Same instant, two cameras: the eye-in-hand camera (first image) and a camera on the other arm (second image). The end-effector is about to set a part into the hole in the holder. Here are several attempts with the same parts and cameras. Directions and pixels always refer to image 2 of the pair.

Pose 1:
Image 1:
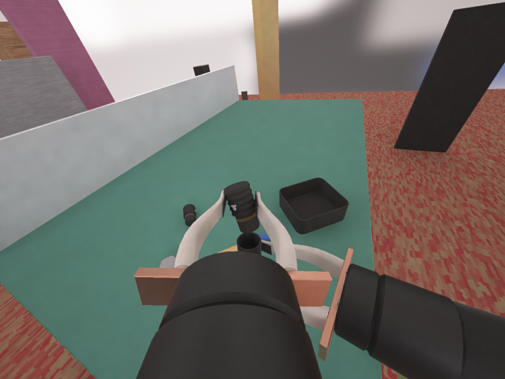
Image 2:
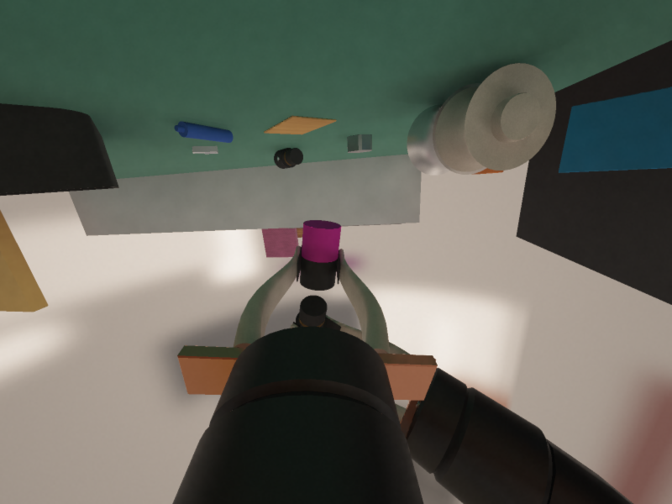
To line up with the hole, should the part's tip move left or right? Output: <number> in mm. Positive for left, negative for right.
-1.3
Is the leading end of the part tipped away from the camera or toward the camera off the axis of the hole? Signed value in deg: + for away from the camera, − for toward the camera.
-20
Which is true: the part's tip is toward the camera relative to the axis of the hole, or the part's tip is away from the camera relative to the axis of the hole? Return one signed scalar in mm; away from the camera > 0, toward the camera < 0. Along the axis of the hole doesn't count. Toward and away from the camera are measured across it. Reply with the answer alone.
-2.0
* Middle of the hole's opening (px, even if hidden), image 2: (317, 282)
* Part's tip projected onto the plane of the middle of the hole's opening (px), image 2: (315, 283)

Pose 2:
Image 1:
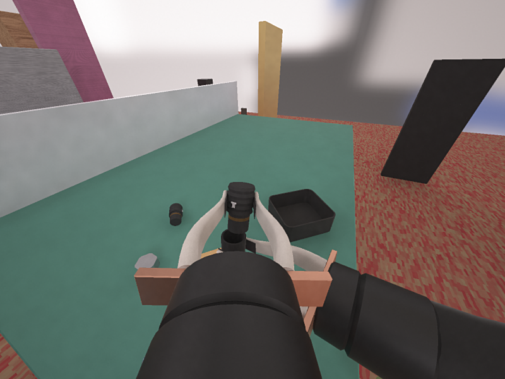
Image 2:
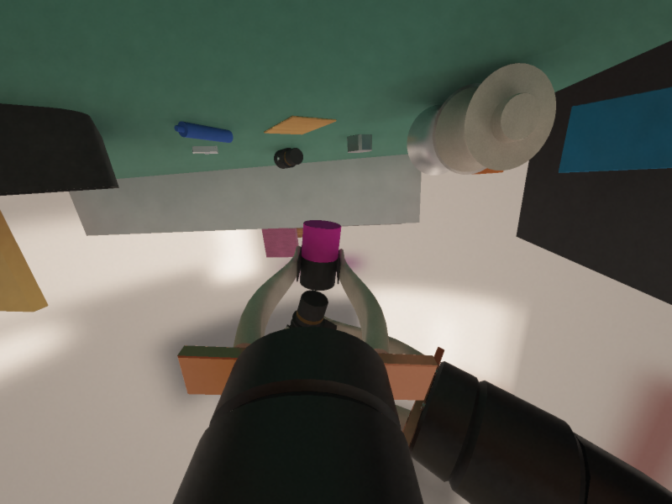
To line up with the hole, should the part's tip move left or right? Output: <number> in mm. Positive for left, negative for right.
-0.7
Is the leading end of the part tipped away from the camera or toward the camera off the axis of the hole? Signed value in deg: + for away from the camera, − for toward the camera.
-5
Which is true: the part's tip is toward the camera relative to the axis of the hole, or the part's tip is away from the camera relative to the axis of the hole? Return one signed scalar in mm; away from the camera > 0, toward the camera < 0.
-5.2
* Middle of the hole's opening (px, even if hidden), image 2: (317, 282)
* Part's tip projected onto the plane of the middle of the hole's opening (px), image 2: (316, 284)
